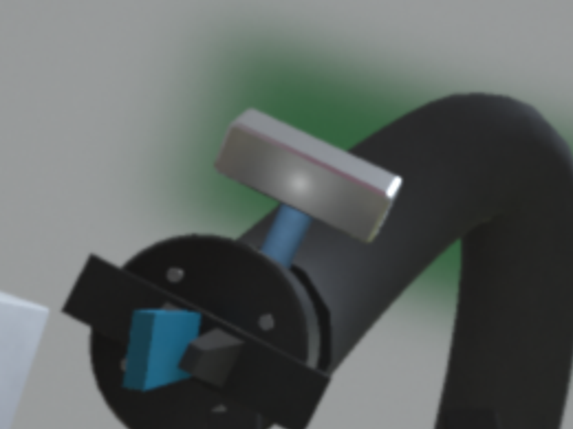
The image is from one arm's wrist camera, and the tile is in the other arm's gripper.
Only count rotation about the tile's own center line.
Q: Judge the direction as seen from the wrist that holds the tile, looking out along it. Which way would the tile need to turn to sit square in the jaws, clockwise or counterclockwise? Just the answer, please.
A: Counterclockwise
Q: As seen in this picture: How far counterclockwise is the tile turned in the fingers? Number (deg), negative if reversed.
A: 19
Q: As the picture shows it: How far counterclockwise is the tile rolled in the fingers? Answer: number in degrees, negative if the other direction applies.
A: 19
